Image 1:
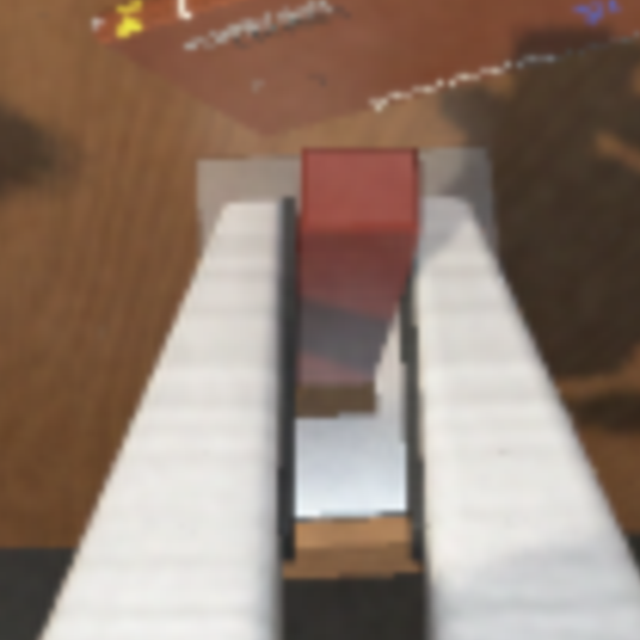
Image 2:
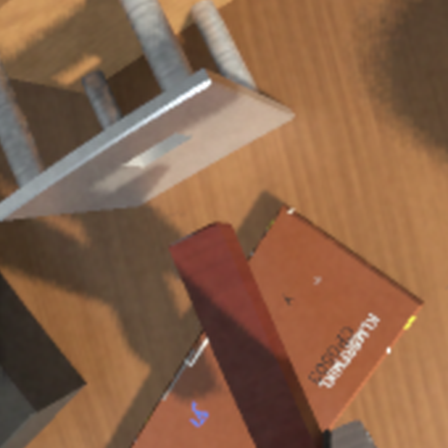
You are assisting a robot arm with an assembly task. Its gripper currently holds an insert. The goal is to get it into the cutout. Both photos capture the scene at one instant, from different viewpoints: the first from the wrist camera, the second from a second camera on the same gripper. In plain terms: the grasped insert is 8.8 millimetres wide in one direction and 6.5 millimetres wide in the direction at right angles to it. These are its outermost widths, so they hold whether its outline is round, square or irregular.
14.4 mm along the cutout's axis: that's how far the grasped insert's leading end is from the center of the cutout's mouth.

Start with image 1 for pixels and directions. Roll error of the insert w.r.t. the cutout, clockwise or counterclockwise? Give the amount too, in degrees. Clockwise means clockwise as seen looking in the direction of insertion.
clockwise, 2 deg
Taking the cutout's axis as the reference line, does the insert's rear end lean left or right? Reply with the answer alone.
right
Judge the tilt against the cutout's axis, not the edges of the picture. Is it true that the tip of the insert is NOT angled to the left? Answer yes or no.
no
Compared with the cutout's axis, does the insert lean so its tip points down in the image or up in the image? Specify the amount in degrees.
up, 3 deg
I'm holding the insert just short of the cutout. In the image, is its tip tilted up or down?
Up
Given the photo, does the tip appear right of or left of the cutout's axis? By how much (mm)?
0.0 mm
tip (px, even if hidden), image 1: (334, 356)
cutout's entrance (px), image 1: (335, 386)
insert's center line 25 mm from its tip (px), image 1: (341, 310)
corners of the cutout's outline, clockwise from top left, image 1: (293, 358), (374, 354), (378, 414), (296, 418)
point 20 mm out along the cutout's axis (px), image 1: (333, 346)
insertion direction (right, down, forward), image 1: [-0.01, 0.45, 0.89]
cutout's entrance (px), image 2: (158, 150)
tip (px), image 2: (198, 232)
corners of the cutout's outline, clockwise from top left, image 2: (122, 166), (175, 133), (194, 136), (143, 166)
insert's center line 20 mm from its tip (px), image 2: (250, 351)
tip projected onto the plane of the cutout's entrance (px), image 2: (159, 150)
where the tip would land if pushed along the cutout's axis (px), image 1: (335, 383)
